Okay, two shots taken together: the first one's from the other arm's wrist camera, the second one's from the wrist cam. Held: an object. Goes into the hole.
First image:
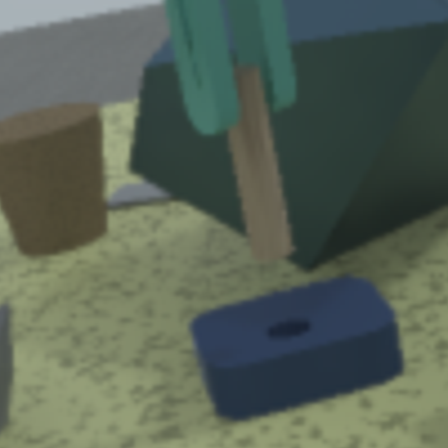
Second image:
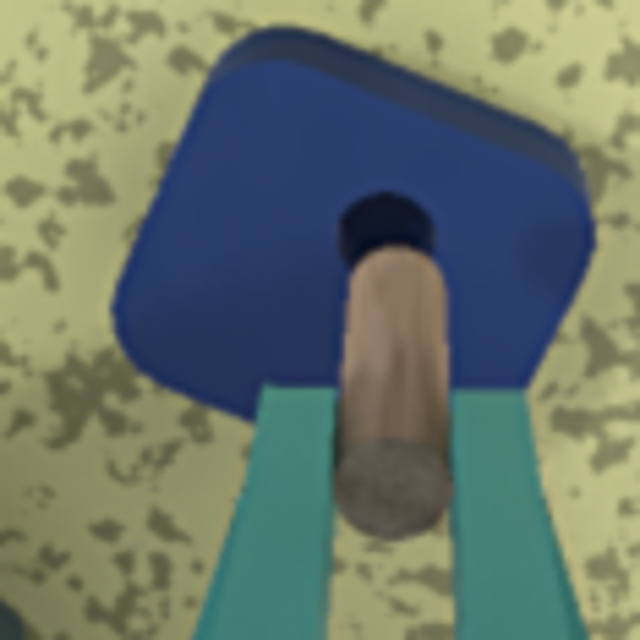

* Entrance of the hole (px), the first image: (288, 329)
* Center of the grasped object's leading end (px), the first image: (272, 253)
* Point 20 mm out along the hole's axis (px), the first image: (265, 214)
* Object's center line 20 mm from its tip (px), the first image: (249, 135)
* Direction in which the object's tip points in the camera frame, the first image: [0.12, 0.86, 0.50]
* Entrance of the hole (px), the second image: (386, 238)
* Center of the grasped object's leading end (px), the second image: (397, 291)
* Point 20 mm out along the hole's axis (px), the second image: (374, 351)
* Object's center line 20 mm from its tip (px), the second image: (394, 411)
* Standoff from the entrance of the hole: 14.2 mm
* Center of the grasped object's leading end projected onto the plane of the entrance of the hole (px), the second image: (403, 216)
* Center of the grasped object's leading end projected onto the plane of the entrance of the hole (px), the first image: (289, 334)

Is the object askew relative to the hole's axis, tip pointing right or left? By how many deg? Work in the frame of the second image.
1° left

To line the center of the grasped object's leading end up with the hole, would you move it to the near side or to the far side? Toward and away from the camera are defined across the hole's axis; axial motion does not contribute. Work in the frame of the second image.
Far side

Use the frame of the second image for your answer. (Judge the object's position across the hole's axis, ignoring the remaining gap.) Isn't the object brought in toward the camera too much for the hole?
Yes

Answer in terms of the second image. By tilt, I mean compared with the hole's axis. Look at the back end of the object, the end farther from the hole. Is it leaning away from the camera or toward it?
Toward it

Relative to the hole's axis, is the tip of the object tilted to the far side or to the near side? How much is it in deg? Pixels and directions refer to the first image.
3° to the far side
